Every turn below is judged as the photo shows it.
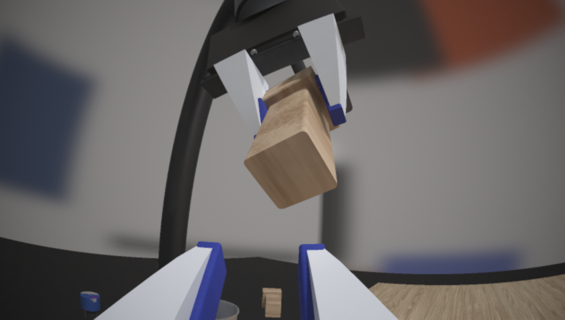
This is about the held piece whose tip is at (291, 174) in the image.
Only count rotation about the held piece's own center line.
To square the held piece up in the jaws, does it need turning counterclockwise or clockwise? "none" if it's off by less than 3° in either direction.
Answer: clockwise
